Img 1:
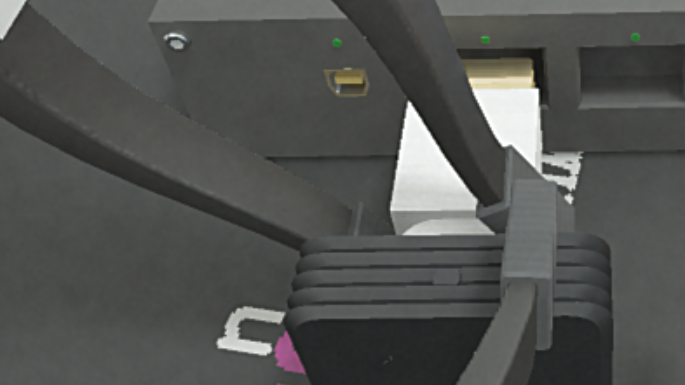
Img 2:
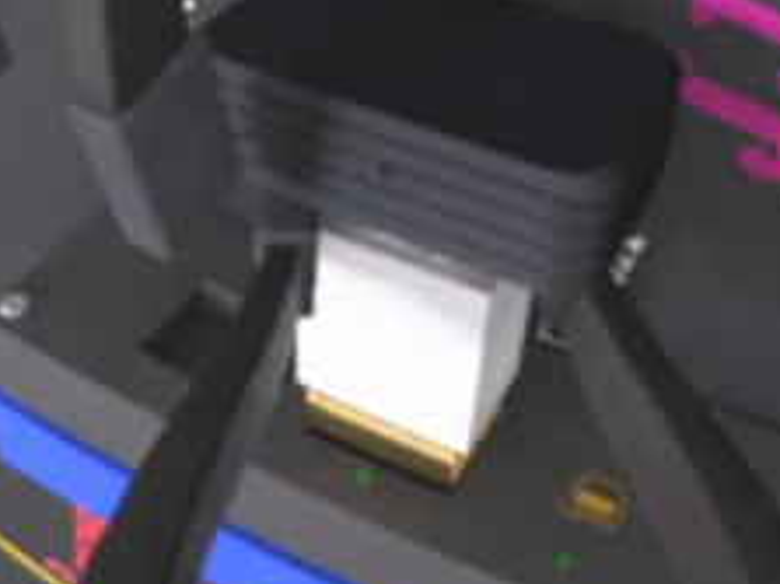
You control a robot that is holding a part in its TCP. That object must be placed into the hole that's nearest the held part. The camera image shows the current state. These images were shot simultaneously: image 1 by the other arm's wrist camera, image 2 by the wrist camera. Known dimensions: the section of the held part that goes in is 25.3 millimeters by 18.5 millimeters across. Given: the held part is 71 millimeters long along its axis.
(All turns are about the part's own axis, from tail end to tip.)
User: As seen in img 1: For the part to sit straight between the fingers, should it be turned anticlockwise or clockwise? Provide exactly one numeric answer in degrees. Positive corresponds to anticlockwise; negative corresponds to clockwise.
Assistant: 29
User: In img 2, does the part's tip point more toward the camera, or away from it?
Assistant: Away
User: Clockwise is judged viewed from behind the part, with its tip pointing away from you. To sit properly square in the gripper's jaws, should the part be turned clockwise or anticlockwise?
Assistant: Anticlockwise
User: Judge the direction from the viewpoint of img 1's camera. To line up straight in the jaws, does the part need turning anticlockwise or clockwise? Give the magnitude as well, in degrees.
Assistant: 29 deg anticlockwise
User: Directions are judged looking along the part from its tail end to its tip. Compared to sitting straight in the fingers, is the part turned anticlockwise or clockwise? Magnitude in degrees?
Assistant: 29 deg clockwise
